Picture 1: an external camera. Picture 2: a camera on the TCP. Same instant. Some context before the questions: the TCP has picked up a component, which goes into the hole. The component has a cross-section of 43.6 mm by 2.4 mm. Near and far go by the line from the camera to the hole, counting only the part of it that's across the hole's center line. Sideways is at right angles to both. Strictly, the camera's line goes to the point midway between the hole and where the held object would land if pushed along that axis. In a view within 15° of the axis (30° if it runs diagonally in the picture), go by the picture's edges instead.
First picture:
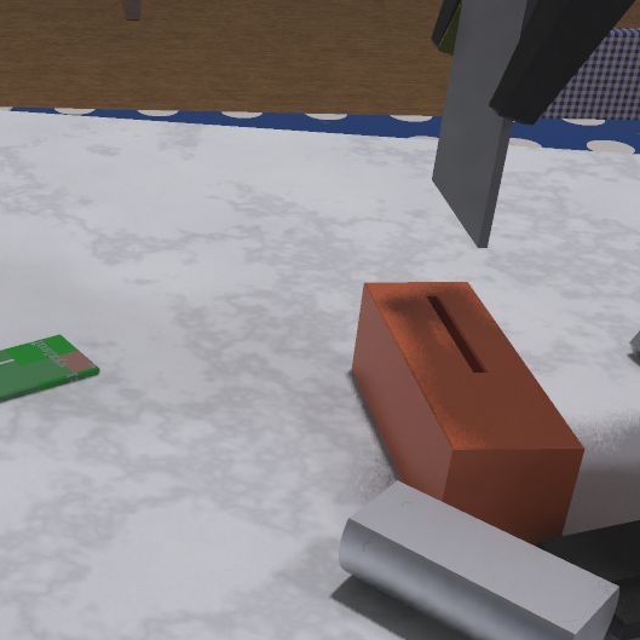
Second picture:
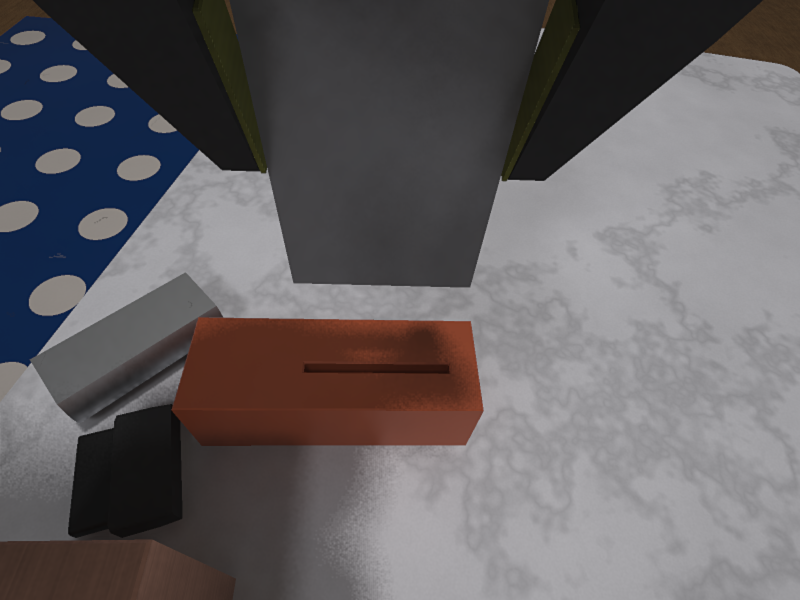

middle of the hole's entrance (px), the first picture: (454,330)
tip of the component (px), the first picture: (457,212)
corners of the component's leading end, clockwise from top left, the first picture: (431,180), (440,180), (487,248), (477,248)
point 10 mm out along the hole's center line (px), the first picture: (460,298)
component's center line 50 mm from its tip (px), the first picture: (493,21)
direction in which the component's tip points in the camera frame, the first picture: [0.00, 0.86, 0.52]
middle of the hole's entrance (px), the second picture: (377,367)
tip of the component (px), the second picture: (382,282)
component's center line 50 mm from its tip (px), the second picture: (387,86)
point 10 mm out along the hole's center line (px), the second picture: (378,350)
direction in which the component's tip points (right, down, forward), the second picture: [-0.04, 0.60, 0.80]
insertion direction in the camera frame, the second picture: [-0.06, 0.60, 0.80]
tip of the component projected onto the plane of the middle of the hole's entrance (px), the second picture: (378,353)
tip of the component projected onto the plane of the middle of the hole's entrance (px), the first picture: (436,330)
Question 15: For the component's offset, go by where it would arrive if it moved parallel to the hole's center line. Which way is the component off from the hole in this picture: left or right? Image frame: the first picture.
left
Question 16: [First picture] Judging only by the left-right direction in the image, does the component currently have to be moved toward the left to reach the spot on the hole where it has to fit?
No
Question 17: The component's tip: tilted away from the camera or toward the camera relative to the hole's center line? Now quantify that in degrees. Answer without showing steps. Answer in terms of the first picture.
away, 0.9 degrees
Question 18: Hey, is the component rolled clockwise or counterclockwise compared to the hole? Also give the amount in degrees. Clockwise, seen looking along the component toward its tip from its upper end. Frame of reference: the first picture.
clockwise, 1.3 degrees
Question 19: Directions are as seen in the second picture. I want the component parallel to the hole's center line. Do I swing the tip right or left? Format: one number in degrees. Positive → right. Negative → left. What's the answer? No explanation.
-1.0
